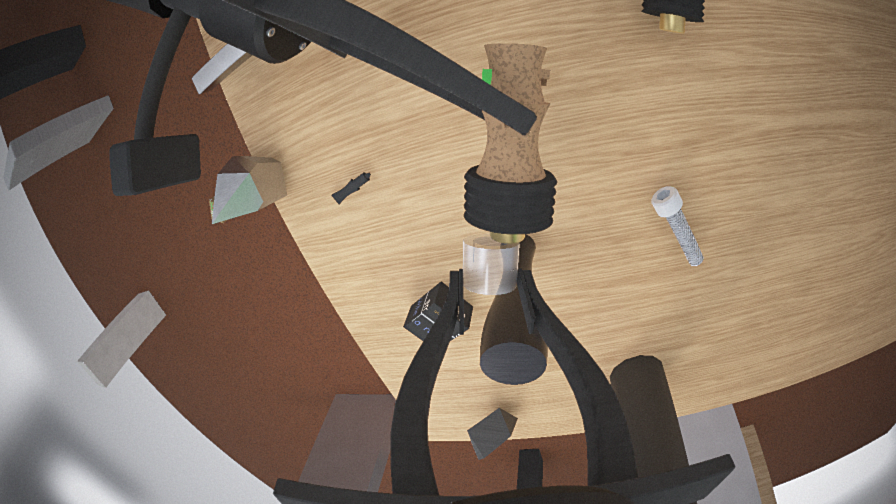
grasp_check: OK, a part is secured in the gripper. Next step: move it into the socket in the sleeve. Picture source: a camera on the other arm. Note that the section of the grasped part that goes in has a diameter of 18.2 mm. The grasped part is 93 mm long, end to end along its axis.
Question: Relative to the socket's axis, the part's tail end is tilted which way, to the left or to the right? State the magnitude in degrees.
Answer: 1 degree right
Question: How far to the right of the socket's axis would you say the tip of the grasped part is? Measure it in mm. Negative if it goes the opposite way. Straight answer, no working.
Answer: +8
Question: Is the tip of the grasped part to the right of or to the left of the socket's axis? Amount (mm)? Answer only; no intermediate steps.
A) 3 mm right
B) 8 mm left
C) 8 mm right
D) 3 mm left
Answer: C
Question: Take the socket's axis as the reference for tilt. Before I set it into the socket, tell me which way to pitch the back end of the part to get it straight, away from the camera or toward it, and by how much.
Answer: Away from the camera by 10°
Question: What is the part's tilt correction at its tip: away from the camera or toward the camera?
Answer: The tip needs 10° toward the camera.
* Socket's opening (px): [491, 241]
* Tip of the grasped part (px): [507, 236]
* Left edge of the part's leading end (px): [490, 235]
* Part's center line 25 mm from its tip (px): [510, 189]
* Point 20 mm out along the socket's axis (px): [492, 203]
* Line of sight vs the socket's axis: 74 degrees
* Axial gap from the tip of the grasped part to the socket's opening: 3 mm
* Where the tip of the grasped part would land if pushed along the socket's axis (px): [506, 242]
